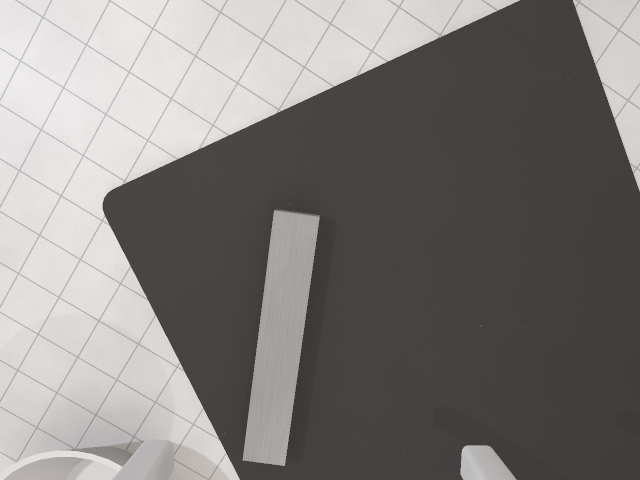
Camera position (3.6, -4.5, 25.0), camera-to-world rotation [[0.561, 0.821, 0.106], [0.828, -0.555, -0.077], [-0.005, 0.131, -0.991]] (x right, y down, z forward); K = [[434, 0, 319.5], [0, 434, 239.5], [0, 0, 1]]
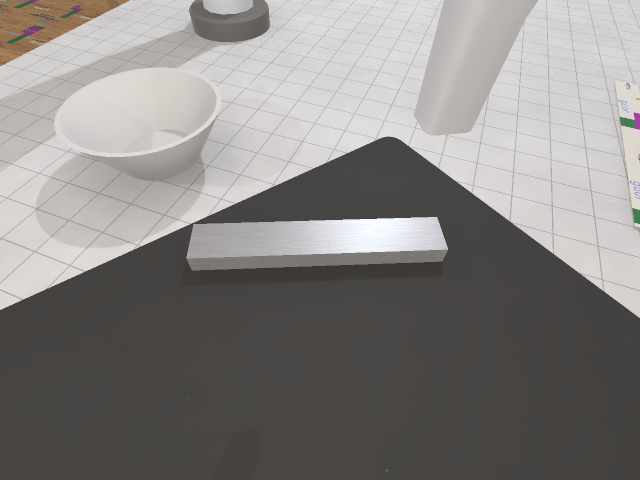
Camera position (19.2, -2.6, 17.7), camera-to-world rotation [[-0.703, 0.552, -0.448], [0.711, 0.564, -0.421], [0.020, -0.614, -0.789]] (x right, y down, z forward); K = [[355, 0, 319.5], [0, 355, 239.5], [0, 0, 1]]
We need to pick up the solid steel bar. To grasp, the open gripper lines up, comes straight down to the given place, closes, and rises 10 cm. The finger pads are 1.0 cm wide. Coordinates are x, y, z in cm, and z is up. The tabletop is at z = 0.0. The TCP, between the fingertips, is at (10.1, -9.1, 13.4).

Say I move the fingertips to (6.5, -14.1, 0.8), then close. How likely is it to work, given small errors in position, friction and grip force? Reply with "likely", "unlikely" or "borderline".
unlikely

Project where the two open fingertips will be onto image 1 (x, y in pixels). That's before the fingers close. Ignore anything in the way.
(140, 317) and (284, 319)
